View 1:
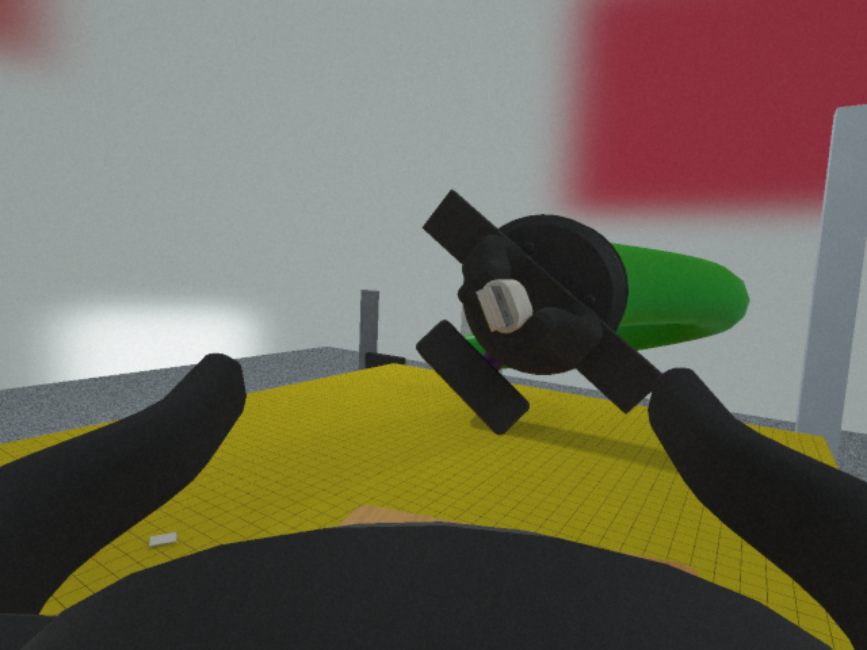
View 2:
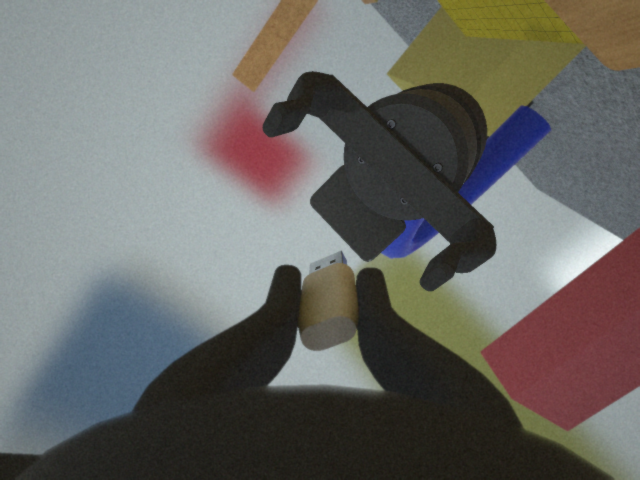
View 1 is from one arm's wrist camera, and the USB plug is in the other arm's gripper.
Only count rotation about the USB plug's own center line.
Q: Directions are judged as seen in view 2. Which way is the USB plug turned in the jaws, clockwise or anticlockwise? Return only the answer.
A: anticlockwise
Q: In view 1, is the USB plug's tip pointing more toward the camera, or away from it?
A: toward
